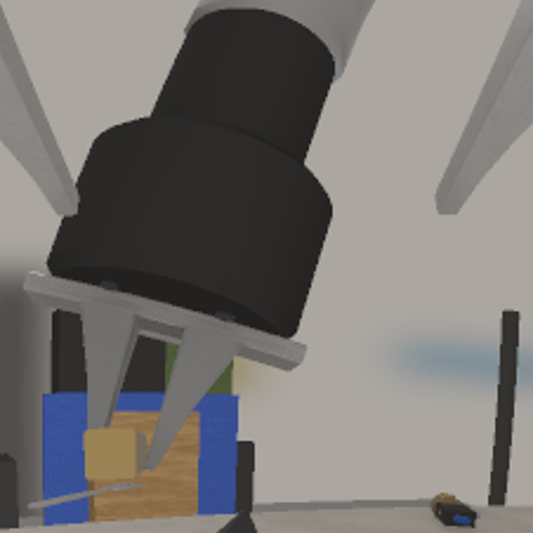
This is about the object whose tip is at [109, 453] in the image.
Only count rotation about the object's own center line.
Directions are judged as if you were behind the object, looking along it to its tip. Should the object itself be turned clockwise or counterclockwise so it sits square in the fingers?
Counterclockwise
